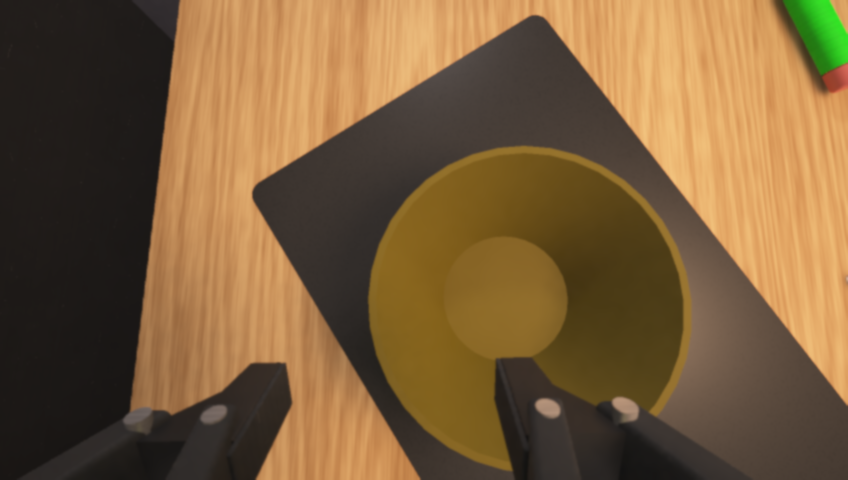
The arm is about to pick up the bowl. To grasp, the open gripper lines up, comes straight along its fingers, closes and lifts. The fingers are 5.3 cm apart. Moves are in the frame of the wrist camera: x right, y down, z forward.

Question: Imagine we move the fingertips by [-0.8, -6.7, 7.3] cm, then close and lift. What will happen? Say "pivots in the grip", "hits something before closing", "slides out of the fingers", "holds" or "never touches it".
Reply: never touches it

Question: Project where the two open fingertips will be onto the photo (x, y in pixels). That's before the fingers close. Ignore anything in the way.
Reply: [330, 175] and [445, 172]
